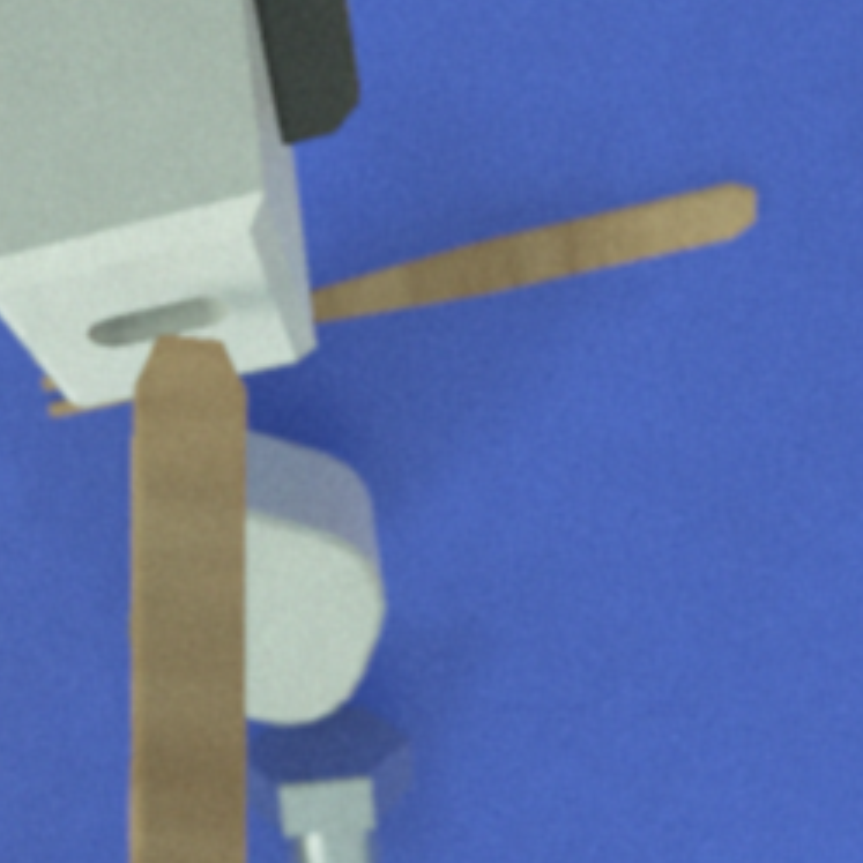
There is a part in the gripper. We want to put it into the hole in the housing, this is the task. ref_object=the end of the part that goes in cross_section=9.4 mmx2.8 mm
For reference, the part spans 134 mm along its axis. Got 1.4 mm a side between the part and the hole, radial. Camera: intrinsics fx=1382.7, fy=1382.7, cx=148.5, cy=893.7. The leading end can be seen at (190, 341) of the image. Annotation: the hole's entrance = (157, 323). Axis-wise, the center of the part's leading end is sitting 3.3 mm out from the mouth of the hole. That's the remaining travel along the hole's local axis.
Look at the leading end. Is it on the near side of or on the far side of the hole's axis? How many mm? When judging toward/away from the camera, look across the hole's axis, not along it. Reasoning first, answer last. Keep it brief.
Leading end at (190, 341), hole at (157, 323)
Gap along the axis ≈ 3.3 mm
Pushed straight in, it lands at (185, 302)
Its miss has a component of 16.8 px to the near side
Scale that way ≈ 5.89 px/mm
Offset = 16.8 / 5.89 = 2.9 mm
Answer: 2.9 mm to the near side
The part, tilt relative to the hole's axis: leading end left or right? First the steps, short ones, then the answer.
Leading end at (190, 341)
30 mm back along its center line: (188, 710)
If it were straight, that would be at (230, 706)
The difference has a component of 42.4 px left
At about 12.58 px/mm, that's 42.4 / 12.58 = 3.4 mm
Its tail end leans asin(3.4 / 30) = 7° that way, so its leading end points right
Answer: Right
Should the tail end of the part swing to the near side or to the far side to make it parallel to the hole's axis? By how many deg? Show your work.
If it were straight, the part would be seen about 65° from end-on
It's seen about 66° from end-on
Its tail end leans 66 - 65 = 1° to the far side, so its leading end points to the near side
Answer: 1° to the near side
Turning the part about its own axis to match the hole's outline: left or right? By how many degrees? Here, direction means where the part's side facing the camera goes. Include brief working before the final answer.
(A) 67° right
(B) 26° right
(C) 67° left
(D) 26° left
Across its leading end, its midline runs from (156, 338) to (223, 344)
Matched to the hole, that would run from (156, 344) to (224, 337)
So it's rolled about 26° right
Answer: D
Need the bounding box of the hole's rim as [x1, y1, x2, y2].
[87, 297, 228, 347]
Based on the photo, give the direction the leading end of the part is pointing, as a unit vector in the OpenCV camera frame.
[0.00, -1.00, 0.04]
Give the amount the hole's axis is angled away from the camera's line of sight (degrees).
64
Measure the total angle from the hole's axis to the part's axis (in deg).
7
